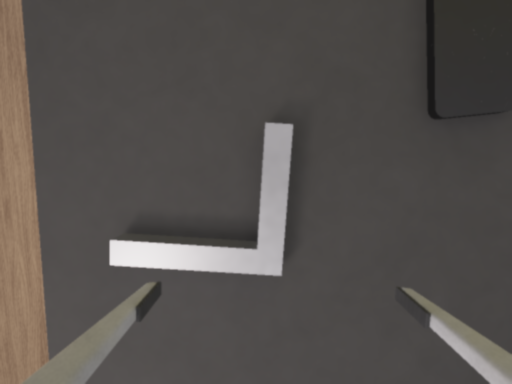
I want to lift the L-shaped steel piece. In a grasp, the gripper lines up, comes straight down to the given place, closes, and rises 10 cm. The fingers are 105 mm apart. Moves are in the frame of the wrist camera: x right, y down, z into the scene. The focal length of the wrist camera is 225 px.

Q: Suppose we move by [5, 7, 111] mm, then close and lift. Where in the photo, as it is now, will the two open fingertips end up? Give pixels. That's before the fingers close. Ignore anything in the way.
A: [215, 244] and [327, 247]

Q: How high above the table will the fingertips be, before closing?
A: 9 mm

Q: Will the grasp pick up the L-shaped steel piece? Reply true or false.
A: false
